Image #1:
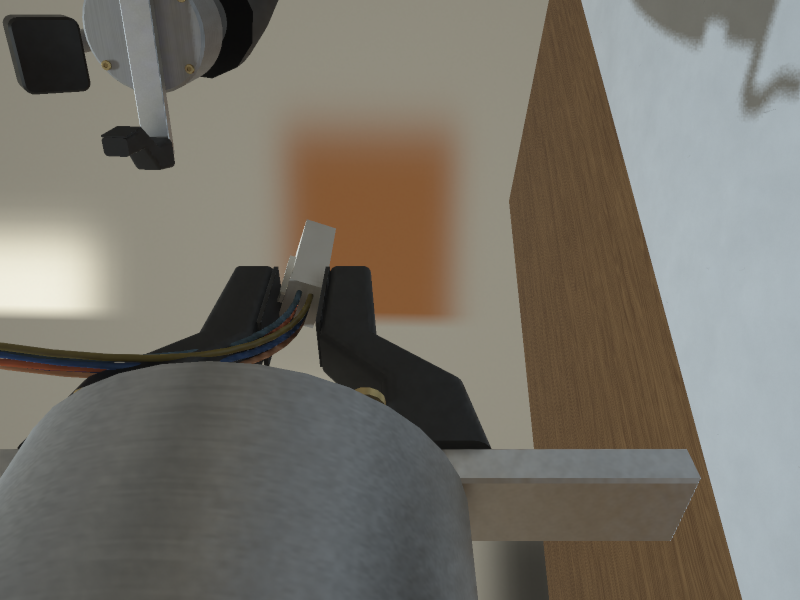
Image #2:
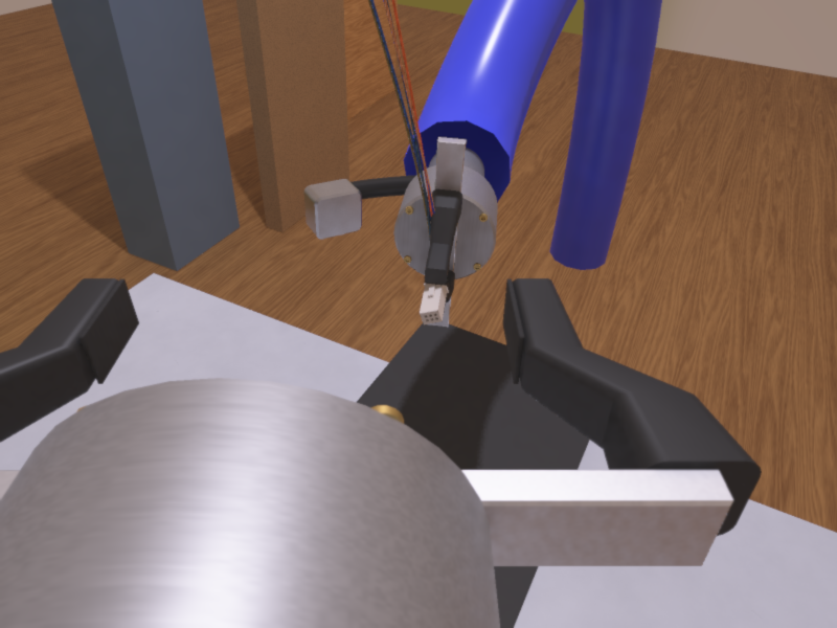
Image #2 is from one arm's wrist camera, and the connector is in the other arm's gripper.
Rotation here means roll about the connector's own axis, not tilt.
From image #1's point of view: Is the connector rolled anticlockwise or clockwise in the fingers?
Clockwise

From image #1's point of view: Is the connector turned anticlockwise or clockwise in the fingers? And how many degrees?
Clockwise, 20°

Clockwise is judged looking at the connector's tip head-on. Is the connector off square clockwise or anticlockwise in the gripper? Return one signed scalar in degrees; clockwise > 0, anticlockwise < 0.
-20

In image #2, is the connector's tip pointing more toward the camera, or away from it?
Toward

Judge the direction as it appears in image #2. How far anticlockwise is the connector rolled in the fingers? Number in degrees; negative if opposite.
20
